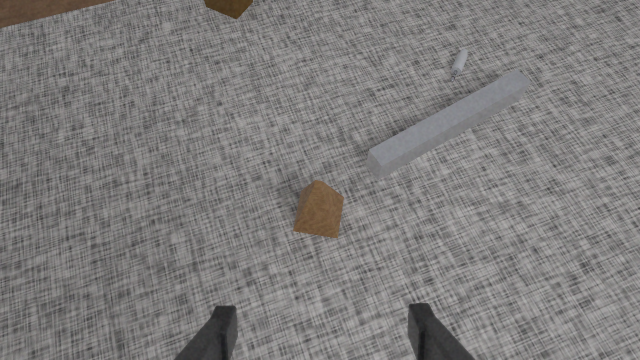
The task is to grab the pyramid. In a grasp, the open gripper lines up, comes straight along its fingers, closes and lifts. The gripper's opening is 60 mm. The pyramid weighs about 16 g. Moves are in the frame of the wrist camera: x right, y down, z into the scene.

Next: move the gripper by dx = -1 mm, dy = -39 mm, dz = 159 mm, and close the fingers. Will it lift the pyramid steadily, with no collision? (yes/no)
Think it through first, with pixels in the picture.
Open fingertips: (279, 194) and (359, 193)
Their height above the table: 29 mm
Way in: clear.
The fingers overlap it by 20 mm from their tips.
Width at the pads: 20 mm
Once gripped, the pads press on it about 20° from head-on.
Weight: about 16 g
Center of mass: (318, 206)
The pads can hold that.
Answer: yes

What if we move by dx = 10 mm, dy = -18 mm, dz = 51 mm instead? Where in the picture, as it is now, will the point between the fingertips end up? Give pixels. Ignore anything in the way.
(343, 244)

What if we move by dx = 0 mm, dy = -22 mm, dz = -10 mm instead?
(322, 262)

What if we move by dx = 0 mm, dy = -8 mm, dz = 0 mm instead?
(323, 296)
